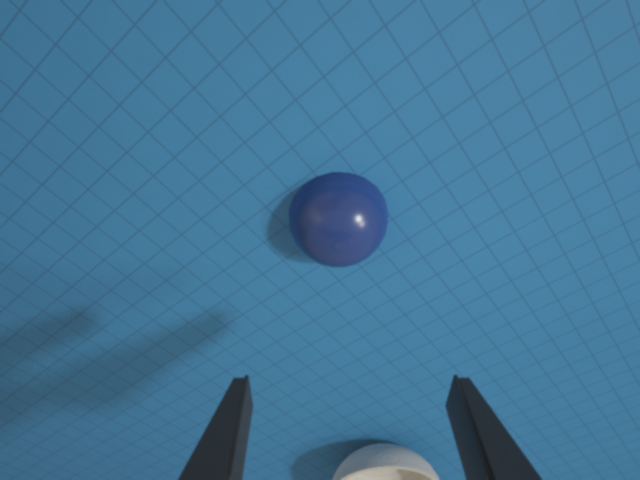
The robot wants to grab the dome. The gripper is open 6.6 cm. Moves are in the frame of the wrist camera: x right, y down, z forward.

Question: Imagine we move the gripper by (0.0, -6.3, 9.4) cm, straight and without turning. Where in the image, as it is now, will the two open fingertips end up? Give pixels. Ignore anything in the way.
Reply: (279, 217) and (396, 217)

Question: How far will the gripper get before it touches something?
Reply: About 9.1 cm

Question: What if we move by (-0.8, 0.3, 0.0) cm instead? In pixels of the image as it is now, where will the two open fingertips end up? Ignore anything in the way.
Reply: (226, 400) and (424, 400)
